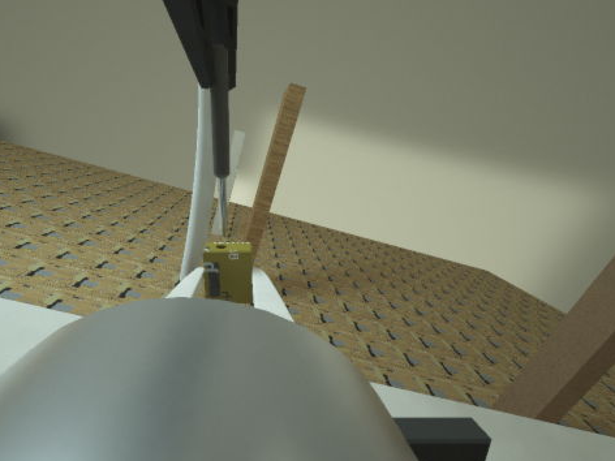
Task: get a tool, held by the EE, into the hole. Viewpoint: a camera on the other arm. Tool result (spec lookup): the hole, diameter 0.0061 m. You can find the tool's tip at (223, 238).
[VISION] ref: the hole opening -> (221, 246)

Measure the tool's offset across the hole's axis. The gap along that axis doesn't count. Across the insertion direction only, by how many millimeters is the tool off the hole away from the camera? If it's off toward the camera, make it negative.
+13.6 mm

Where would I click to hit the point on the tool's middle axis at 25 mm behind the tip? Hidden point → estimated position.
(222, 195)

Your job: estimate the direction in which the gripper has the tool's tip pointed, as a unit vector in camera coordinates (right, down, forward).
[0.00, 0.92, 0.38]

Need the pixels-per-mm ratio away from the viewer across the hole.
0.6

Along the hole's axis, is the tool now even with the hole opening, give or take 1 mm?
Yes

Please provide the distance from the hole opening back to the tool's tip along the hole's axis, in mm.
0.1

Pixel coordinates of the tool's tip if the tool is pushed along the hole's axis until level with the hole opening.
(223, 238)

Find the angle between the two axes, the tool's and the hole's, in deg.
0
